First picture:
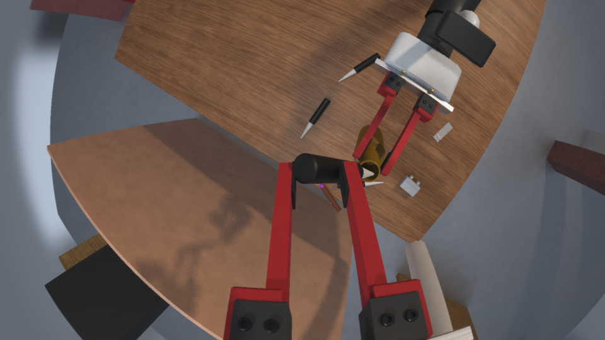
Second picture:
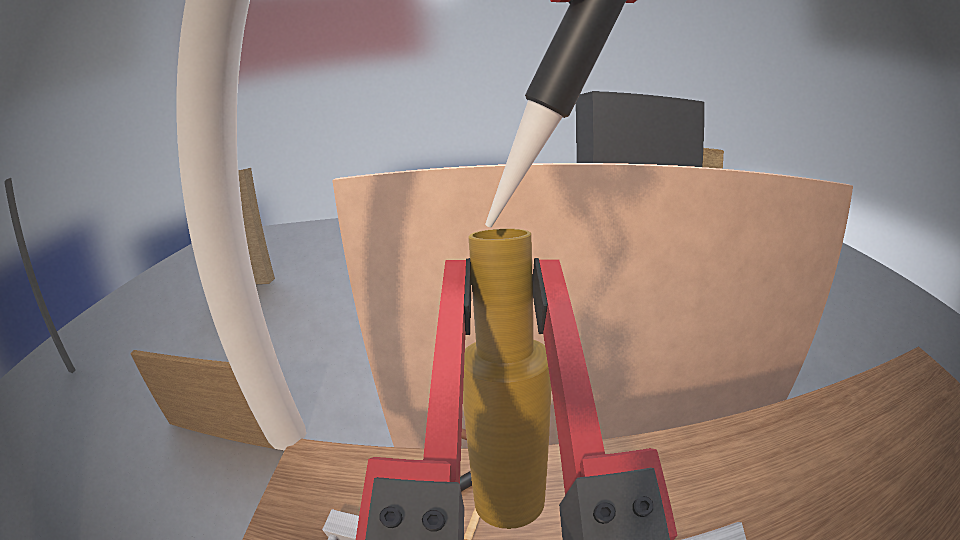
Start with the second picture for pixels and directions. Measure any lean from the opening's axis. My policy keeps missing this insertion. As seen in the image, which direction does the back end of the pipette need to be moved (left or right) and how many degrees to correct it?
Left, 28 degrees

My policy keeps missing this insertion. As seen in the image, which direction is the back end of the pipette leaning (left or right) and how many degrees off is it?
Right, 28 degrees

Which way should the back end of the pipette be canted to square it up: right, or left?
It should be canted left.

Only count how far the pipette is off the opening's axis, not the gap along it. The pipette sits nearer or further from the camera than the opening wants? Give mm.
Nearer, 1.5 mm.

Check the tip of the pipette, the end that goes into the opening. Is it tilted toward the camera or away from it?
Away from it

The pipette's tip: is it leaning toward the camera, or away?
away

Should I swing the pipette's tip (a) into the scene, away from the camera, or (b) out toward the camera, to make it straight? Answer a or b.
b

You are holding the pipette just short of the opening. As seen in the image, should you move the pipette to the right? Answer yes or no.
Yes
